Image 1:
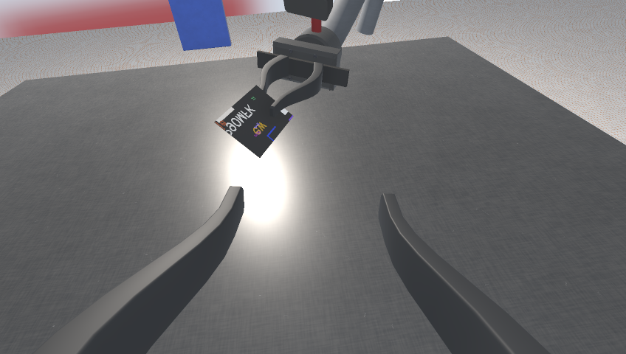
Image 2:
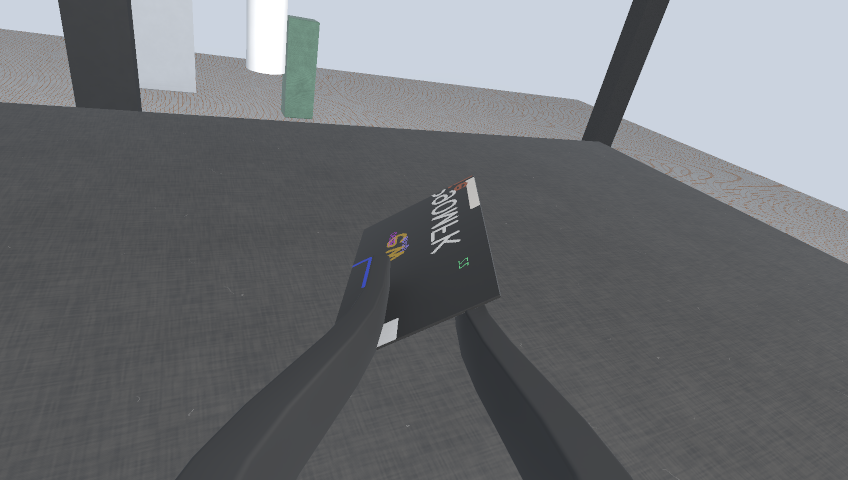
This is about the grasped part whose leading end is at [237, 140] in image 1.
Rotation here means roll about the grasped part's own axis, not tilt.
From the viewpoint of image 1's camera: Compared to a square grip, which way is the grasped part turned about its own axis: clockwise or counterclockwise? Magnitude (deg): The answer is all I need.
31.5° clockwise
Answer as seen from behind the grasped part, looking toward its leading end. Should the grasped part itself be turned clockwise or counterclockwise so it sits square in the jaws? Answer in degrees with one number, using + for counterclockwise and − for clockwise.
-31.5
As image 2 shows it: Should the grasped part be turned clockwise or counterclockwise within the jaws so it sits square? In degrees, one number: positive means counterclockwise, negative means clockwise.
-31.5
